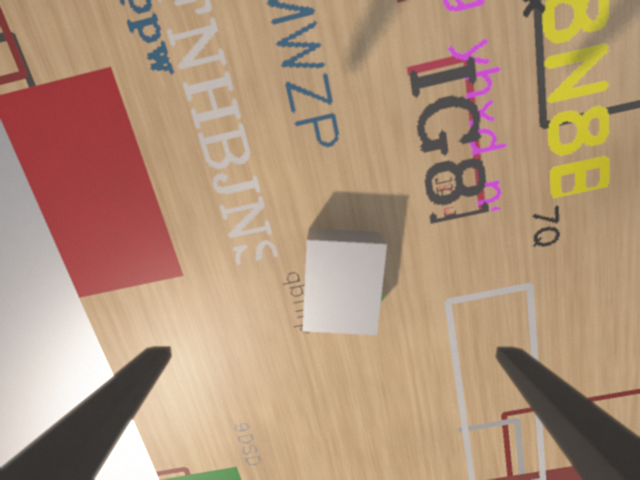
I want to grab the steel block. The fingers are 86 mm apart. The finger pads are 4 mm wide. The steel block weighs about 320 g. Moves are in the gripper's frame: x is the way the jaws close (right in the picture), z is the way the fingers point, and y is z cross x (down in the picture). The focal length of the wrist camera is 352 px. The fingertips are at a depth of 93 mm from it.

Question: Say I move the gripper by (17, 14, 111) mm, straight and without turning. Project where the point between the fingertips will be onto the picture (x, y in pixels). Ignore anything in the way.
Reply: (357, 263)

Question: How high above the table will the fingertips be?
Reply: -13 mm

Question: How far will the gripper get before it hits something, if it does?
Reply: About 99 mm
